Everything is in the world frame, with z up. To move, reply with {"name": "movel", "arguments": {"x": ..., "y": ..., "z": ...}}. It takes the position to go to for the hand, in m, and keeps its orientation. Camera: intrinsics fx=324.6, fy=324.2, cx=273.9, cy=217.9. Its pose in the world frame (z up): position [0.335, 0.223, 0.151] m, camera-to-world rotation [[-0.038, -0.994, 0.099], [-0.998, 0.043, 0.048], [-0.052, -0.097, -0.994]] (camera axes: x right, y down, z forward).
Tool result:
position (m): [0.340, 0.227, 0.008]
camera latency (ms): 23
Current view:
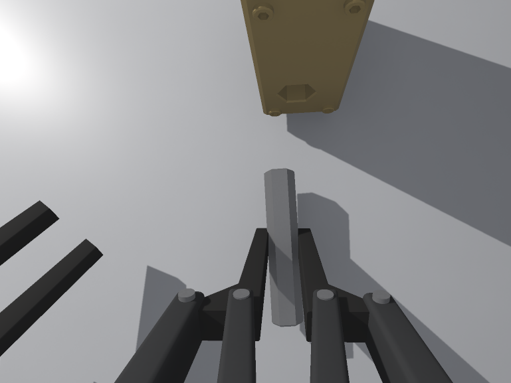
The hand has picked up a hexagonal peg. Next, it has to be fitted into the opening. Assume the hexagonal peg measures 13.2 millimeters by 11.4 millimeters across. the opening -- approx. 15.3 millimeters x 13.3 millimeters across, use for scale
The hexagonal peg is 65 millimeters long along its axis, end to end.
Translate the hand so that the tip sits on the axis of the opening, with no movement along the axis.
{"name": "movel", "arguments": {"x": 0.340, "y": 0.218, "z": 0.022}}
